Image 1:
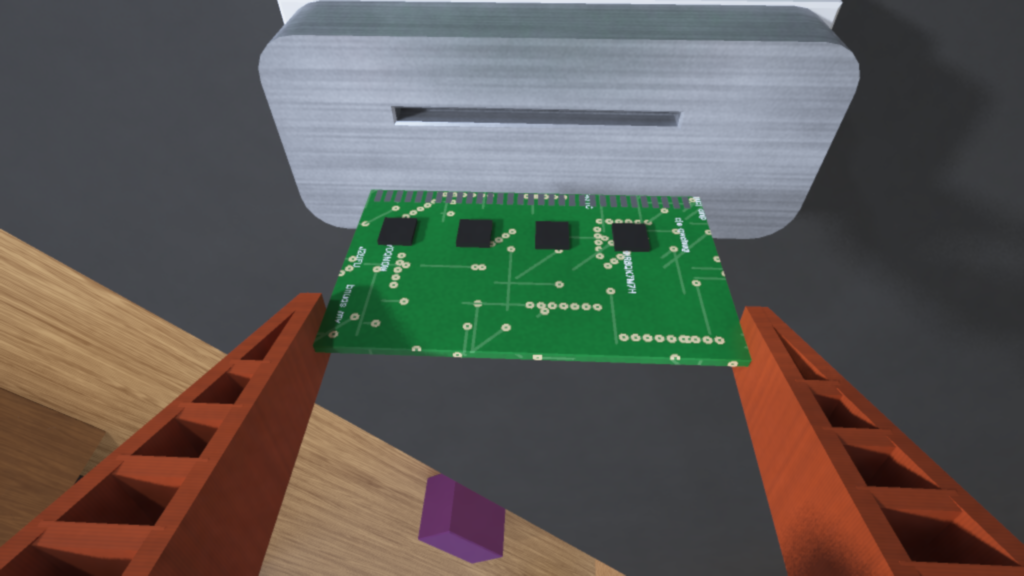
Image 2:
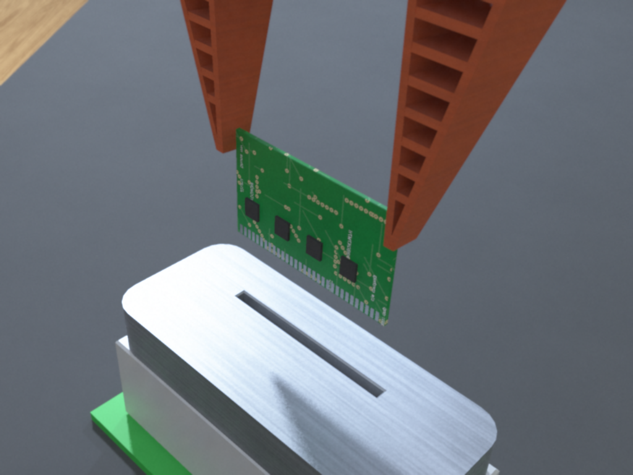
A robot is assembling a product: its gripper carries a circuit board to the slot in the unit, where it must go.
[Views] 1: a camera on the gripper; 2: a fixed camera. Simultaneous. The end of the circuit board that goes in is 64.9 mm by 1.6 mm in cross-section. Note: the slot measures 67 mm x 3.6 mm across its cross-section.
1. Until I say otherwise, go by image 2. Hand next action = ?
It's lined up and straight, so slide it straight in.
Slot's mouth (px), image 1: [536, 118]
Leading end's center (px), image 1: [533, 195]
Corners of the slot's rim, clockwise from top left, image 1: [394, 108], [681, 113], [678, 128], [396, 122]
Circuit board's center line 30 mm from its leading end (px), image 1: [530, 308]
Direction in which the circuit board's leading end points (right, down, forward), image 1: [0.04, -0.72, 0.70]
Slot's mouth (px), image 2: [305, 340]
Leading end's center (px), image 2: [307, 274]
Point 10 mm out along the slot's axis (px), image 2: [306, 318]
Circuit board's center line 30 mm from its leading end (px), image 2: [311, 196]
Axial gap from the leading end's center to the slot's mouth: 29 mm
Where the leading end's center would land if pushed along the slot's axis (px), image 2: [304, 340]
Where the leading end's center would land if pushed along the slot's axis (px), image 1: [535, 120]
